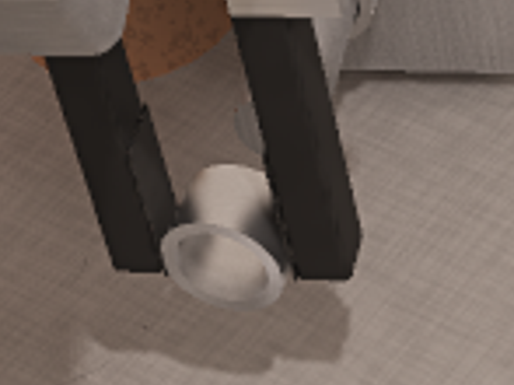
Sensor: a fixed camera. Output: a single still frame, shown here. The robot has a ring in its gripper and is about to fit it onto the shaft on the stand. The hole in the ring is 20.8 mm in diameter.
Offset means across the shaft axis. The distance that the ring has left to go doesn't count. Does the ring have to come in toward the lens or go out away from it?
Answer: out
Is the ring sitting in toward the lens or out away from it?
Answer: in
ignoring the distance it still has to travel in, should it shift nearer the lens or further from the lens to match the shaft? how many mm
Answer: further from the lens, 2.3 mm
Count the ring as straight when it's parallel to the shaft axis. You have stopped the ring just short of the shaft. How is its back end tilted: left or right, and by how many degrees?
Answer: Left, 6°
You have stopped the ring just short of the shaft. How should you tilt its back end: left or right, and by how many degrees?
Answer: Right, 6°
